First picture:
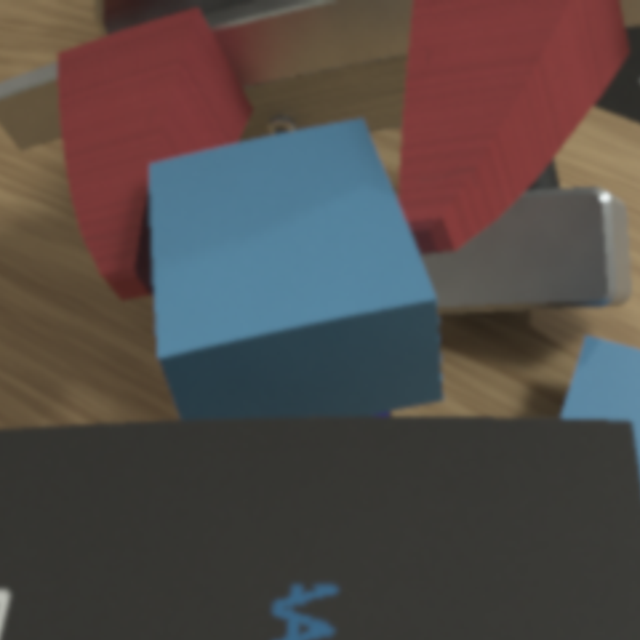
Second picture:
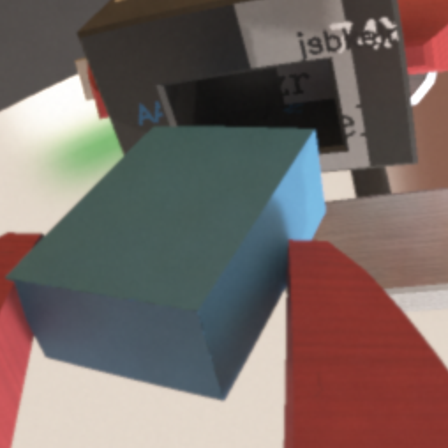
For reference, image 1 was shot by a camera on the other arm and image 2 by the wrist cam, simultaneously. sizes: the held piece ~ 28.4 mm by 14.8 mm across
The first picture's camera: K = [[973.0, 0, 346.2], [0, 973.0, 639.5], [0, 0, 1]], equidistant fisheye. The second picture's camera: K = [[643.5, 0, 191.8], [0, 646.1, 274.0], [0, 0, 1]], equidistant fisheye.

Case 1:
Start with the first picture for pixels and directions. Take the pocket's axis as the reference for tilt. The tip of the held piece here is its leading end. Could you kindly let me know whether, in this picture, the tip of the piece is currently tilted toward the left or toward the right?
The tip is tilted toward the right.
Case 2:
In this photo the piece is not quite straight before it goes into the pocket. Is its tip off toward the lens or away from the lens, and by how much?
Toward the lens, 5°
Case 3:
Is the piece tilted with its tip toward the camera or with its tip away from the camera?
It's tilted 5° with its tip toward the camera.
